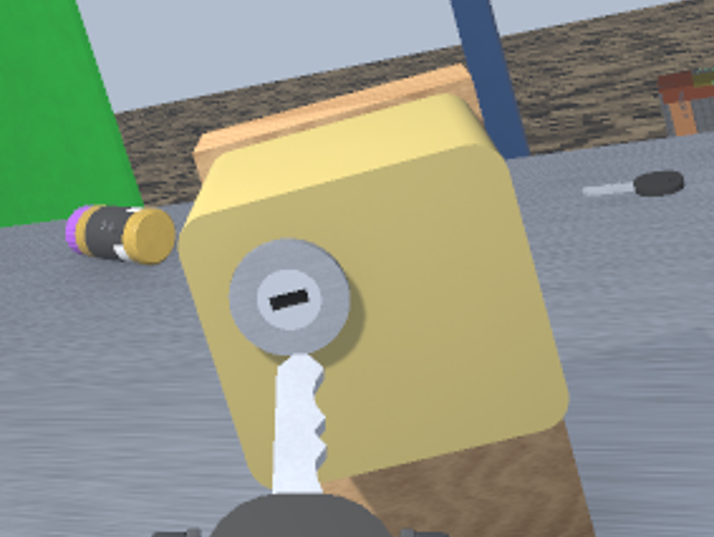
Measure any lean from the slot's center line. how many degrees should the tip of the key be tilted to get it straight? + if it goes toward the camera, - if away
-10°

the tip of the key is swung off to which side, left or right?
left

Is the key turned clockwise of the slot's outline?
Yes.

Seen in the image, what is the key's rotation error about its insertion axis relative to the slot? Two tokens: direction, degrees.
clockwise 17

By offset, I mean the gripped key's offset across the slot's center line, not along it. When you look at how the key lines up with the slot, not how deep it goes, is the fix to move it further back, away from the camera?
Yes

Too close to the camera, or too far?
Too close.

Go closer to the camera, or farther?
Farther.

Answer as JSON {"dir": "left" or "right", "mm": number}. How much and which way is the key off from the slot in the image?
{"dir": "right", "mm": 3}

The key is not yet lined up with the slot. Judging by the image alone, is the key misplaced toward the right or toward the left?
Toward the right

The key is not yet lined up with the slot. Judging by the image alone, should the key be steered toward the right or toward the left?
Toward the left
